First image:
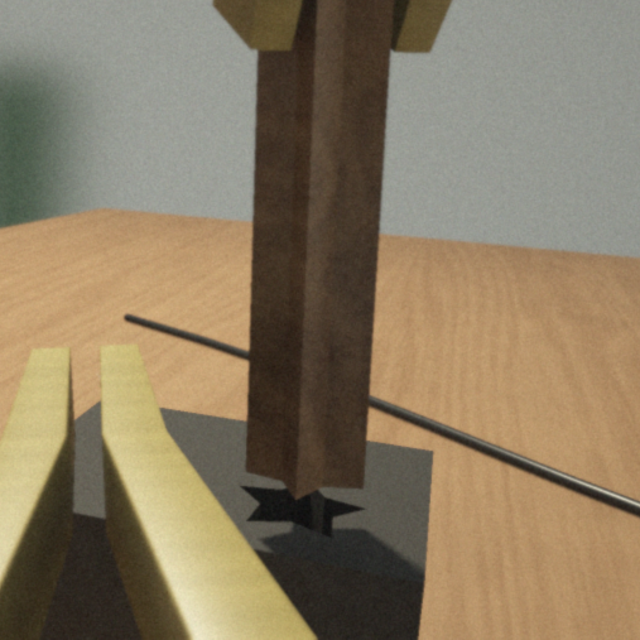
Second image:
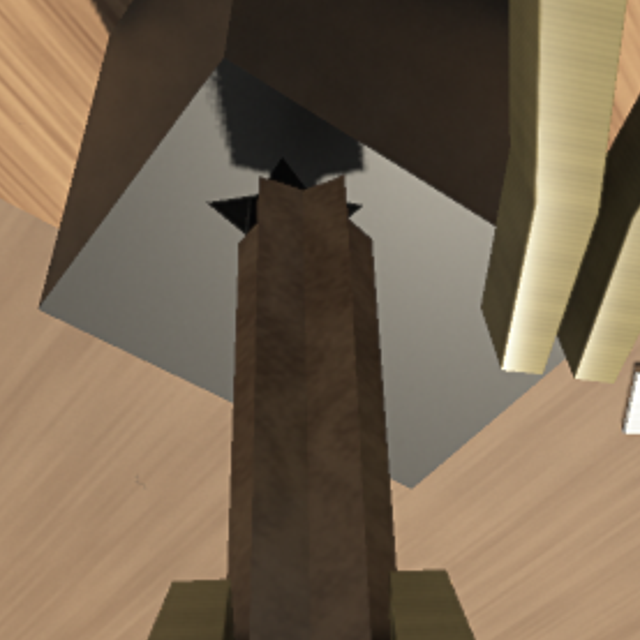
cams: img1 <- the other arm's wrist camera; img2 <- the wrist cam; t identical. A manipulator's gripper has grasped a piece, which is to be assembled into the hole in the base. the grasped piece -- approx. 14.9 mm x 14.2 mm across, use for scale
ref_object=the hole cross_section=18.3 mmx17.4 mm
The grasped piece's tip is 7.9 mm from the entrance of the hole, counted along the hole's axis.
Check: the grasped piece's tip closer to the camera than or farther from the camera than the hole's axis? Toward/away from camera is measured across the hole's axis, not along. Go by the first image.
Closer
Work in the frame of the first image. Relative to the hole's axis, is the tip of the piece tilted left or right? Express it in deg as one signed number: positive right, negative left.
2
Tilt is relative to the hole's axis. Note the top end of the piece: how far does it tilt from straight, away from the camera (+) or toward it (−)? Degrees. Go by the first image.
-3°
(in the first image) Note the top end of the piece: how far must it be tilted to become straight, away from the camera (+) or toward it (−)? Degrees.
3°
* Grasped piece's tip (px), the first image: (306, 472)
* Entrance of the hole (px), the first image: (298, 505)
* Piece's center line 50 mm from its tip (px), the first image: (324, 73)
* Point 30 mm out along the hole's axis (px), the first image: (316, 293)
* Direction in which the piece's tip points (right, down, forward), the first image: [-0.01, 0.97, 0.22]
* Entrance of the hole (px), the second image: (286, 224)
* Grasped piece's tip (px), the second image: (304, 223)
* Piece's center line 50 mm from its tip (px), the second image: (311, 583)
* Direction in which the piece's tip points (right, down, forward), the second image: [-0.08, -0.74, 0.67]
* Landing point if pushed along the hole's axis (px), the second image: (307, 179)
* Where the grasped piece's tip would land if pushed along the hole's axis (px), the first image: (301, 529)
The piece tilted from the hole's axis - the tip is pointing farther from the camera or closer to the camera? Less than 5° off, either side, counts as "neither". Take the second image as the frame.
neither
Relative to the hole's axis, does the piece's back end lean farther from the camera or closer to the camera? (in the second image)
Closer
